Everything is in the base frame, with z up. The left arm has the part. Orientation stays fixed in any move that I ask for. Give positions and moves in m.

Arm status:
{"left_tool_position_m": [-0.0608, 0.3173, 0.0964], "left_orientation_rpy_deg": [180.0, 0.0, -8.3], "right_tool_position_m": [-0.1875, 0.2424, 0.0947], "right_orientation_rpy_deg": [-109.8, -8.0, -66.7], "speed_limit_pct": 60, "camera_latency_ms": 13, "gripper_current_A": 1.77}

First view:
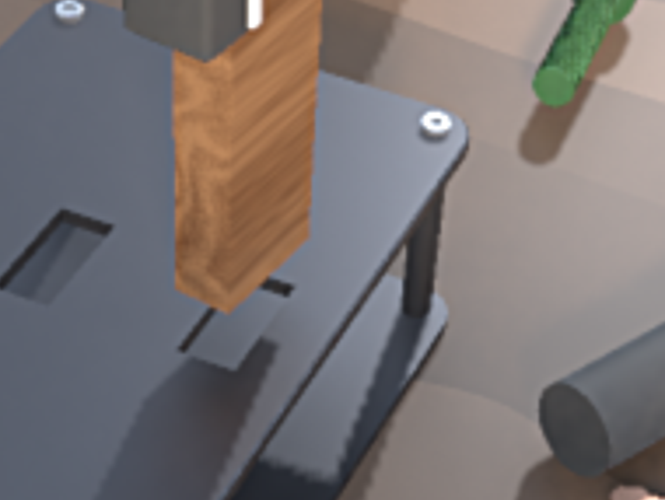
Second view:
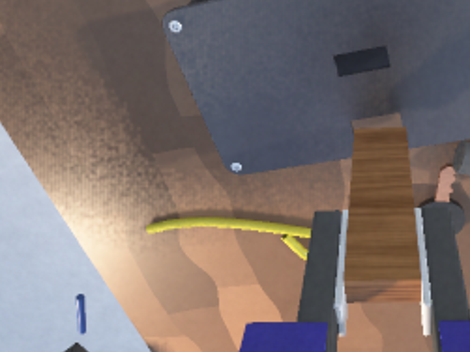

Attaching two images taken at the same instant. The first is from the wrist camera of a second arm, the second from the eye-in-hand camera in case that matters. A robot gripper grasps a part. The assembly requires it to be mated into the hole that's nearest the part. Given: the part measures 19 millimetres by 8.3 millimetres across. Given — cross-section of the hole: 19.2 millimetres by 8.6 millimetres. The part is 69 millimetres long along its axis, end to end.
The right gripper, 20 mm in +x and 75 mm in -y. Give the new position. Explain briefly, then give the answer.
Now at [-0.1875, 0.2424, 0.0947]
Move by [0.0200, -0.0750, 0.0000]
x: -0.1875 + 0.0200 = -0.1675
y: 0.2424 - 0.0750 = 0.1674
z: 0.0947 + 0.0000 = 0.0947
Final answer: [-0.1675, 0.1674, 0.0947]
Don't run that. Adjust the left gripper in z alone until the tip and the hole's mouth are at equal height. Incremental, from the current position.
[0.0000, 0.0000, -0.0080]
